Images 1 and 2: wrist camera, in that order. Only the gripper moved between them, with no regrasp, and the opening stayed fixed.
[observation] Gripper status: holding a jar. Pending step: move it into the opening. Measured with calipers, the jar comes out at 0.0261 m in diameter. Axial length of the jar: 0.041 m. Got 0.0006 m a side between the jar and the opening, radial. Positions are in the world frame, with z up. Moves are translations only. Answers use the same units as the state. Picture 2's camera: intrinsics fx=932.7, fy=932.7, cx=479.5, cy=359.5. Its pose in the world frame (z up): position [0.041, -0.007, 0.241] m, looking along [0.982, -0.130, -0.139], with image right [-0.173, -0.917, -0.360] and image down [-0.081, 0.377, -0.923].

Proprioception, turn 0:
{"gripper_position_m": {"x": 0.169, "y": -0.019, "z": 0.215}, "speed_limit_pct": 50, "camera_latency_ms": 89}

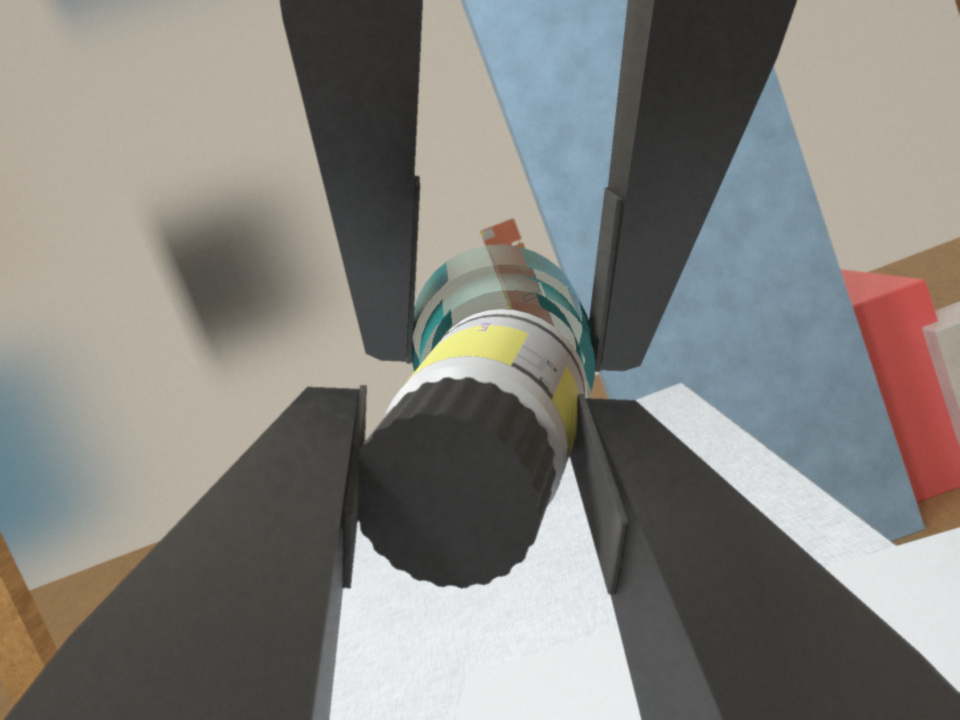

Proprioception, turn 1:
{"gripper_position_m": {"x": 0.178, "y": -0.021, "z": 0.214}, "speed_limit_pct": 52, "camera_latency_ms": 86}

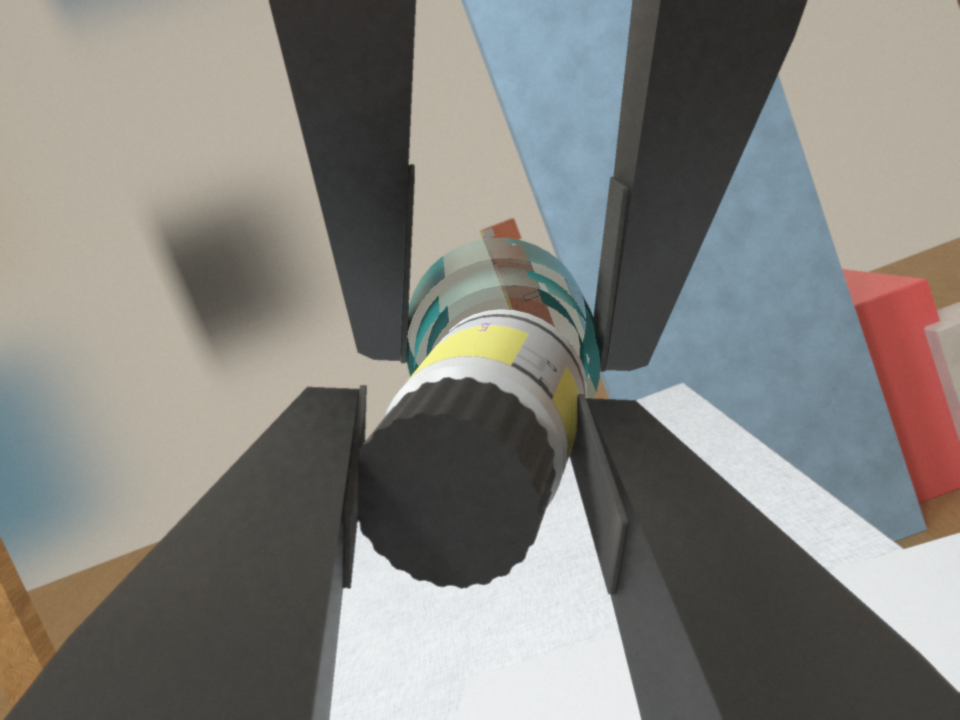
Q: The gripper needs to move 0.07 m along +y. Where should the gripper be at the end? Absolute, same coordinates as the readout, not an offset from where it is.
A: {"x": 0.178, "y": 0.049, "z": 0.214}

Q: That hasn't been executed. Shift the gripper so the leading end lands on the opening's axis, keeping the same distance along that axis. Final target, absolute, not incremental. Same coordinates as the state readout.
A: {"x": 0.178, "y": -0.021, "z": 0.214}

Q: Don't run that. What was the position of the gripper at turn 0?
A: {"x": 0.169, "y": -0.019, "z": 0.215}
